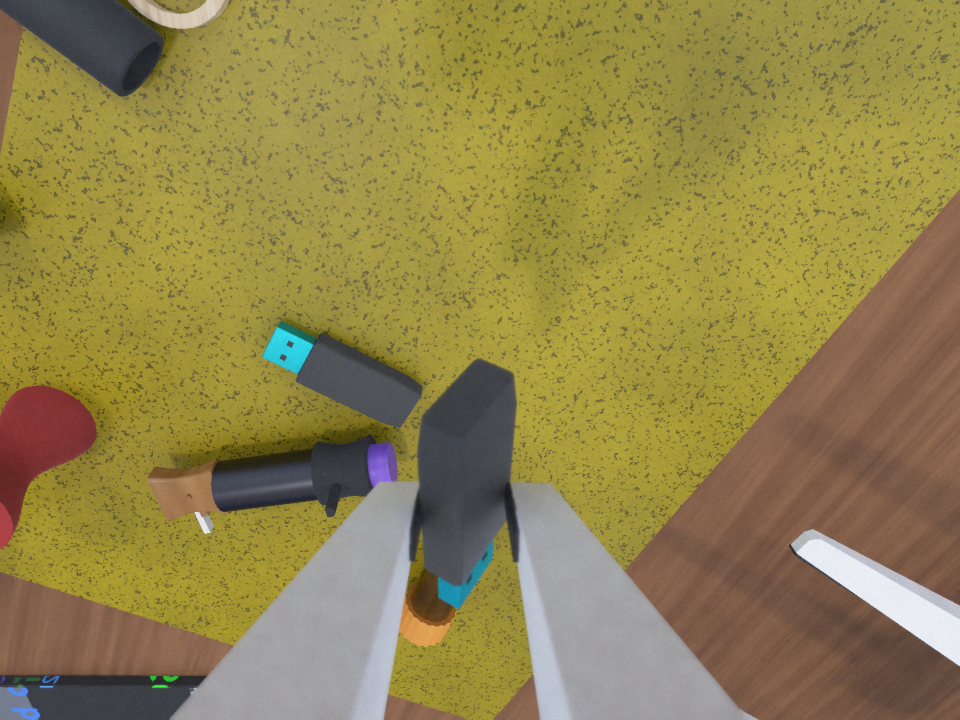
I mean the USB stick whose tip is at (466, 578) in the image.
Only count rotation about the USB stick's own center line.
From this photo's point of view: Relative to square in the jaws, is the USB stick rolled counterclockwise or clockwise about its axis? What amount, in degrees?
32° clockwise
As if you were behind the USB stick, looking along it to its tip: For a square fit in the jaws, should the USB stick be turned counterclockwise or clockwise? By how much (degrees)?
32° counterclockwise
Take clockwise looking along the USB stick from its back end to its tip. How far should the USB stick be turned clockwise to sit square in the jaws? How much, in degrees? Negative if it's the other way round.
-32
